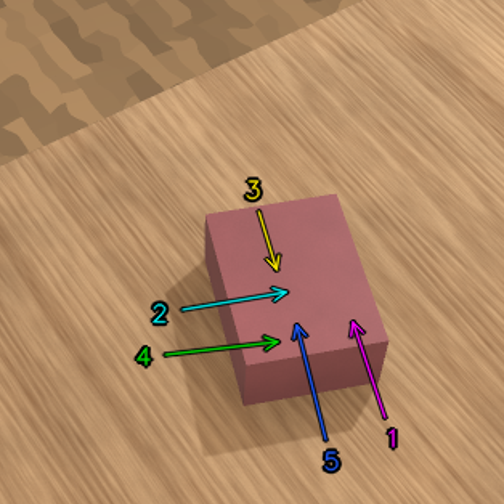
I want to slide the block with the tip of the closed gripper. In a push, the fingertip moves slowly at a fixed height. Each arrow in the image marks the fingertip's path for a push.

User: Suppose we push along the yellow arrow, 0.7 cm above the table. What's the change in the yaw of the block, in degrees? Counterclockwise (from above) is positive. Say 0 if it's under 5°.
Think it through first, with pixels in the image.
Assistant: The push goes from (258, 211) to (276, 269).
In the image, it goes mostly down.
The center of mass is at (290, 297). Projected to the push's height, it's at (289, 309).
The push's line passes through the center of mass.
Pushing down, through the center of mass, slides it with almost no turn.
Answer: 0
